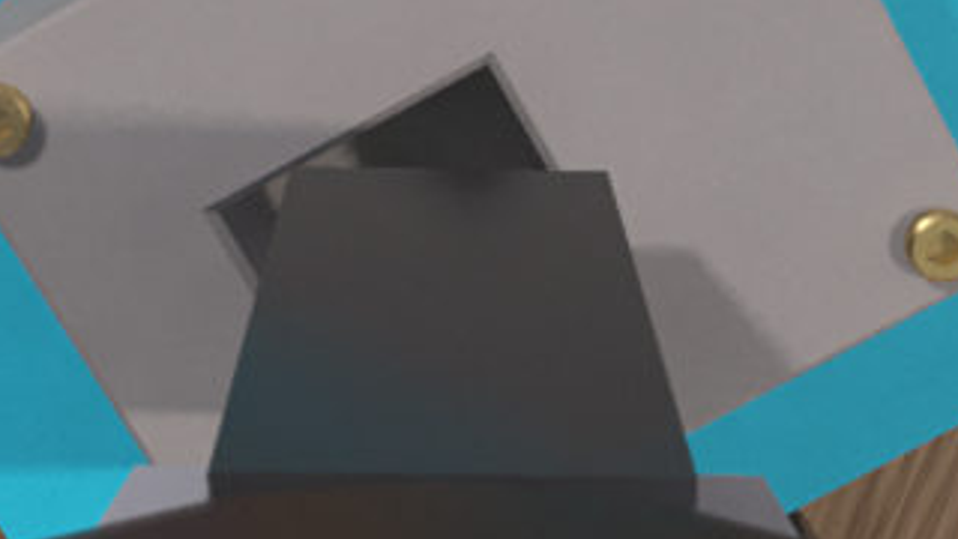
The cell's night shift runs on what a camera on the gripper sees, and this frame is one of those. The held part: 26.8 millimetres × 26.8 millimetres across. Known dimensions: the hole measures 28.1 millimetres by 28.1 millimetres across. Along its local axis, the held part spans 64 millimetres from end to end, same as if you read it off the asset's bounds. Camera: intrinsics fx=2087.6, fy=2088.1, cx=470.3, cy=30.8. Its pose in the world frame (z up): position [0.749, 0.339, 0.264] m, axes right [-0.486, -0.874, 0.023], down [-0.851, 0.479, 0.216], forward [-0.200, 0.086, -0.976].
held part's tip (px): (446, 319)
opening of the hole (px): (428, 270)
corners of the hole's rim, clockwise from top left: (215, 214), (488, 65), (636, 325), (370, 466)
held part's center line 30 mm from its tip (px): (447, 458)
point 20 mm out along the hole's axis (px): (428, 350)
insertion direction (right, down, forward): [-0.02, -0.22, 0.98]
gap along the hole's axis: 11.1 mm
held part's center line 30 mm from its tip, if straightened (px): (451, 466)
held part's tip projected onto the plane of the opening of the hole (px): (445, 277)
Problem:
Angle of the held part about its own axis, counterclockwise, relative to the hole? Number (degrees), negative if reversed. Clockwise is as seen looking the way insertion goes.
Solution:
-30.2
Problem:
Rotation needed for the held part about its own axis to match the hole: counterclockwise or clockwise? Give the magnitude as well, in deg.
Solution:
counterclockwise, 30.2°
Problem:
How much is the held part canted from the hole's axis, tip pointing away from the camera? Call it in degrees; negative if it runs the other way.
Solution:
1.1
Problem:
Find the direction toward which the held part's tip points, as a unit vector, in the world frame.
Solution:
[-0.02, 0.00, -1.00]
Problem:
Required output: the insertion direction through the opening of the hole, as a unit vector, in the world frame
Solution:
[0.00, 0.00, -1.00]
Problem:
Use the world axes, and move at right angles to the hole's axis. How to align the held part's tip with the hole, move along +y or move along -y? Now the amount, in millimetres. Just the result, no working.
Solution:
+y, 1.0 mm
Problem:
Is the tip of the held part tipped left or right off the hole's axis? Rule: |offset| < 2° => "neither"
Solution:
neither
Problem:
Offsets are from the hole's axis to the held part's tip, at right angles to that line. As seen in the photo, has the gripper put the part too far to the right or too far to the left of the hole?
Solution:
It has put it too far to the right.
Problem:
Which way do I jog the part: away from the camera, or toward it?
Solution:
toward
